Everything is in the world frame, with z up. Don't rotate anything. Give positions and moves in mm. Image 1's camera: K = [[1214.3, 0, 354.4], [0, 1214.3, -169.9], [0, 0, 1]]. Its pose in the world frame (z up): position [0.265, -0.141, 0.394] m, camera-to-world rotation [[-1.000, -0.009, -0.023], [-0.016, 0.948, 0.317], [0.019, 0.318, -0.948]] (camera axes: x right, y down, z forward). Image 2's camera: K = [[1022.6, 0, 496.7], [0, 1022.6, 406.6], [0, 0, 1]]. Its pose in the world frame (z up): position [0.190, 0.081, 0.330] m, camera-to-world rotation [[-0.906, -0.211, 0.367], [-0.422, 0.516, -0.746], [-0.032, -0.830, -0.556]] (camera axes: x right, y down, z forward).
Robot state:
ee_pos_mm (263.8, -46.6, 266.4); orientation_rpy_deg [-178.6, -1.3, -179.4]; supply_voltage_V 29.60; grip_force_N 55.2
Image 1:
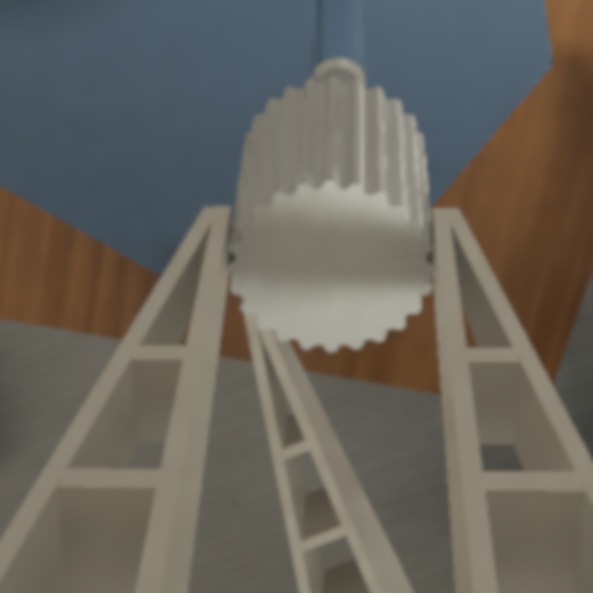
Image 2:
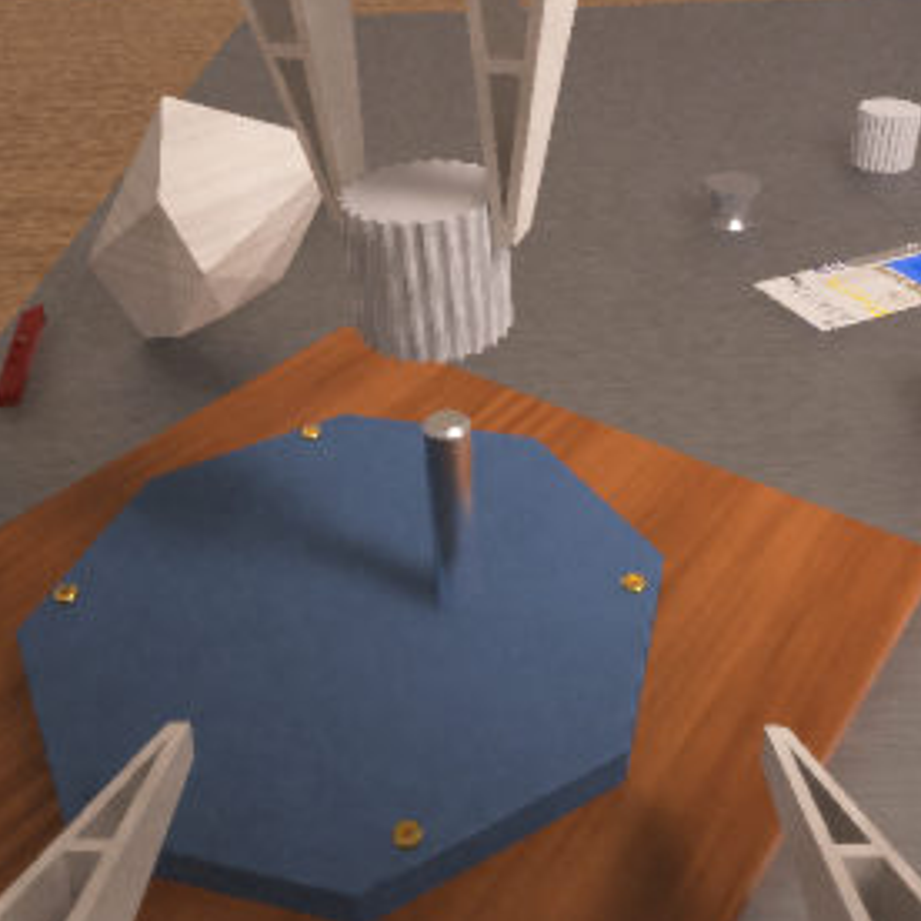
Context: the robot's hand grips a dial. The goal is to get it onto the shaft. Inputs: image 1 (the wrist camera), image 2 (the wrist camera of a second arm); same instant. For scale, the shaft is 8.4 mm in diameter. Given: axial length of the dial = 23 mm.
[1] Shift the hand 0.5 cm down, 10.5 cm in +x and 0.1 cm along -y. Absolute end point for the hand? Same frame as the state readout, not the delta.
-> (368.8, -47.6, 261.4)
